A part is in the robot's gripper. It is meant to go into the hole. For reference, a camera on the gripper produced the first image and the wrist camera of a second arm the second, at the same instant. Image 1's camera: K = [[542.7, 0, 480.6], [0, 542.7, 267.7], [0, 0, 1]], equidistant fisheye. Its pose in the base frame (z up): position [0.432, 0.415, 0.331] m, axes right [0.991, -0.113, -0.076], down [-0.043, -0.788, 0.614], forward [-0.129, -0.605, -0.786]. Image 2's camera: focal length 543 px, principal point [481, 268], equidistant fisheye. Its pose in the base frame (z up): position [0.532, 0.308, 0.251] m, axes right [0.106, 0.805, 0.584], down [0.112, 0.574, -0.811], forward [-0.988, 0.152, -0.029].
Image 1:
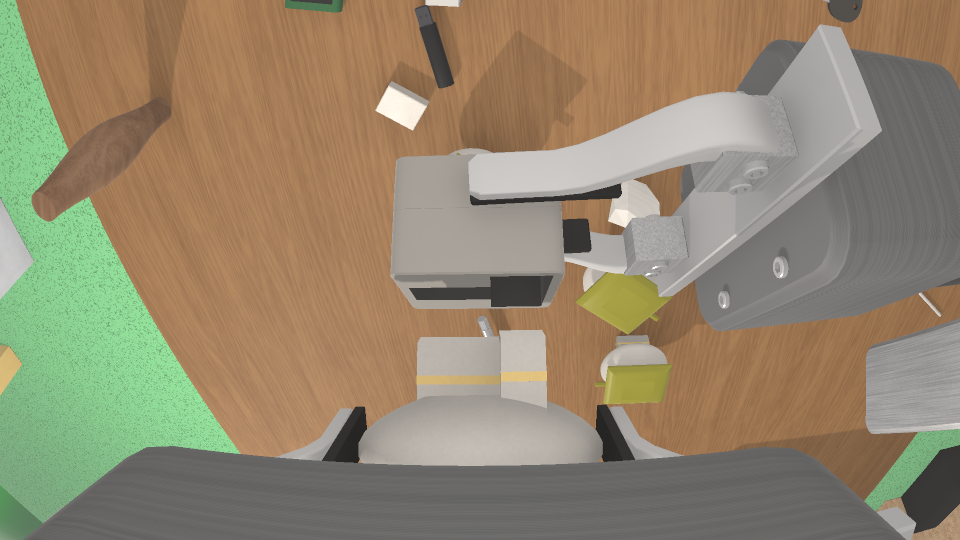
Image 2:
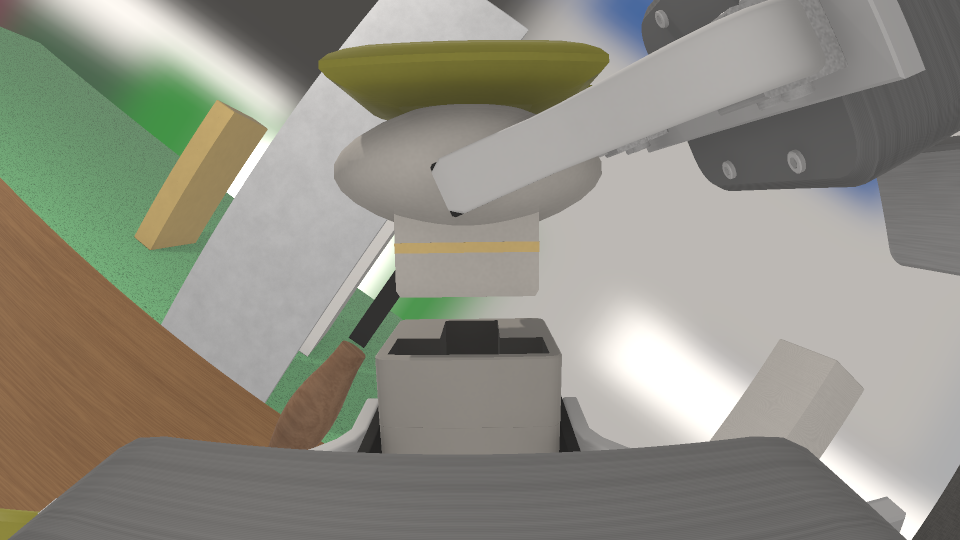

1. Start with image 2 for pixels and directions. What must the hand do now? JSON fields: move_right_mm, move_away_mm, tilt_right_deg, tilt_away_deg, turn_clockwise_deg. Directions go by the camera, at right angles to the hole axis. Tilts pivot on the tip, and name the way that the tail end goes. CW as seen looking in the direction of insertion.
{"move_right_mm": 0.0, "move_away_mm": 0.0, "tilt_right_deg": 0, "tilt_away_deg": 0, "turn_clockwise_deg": 0}
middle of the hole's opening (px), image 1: [479, 293]
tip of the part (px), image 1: [479, 339]
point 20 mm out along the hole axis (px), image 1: [480, 378]
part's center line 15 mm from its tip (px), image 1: [480, 404]
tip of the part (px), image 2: [469, 286]
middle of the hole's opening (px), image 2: [470, 335]
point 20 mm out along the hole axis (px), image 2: [468, 245]
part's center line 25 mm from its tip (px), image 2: [467, 172]
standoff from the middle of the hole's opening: 1.1 cm
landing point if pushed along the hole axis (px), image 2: [470, 335]
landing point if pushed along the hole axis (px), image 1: [479, 293]
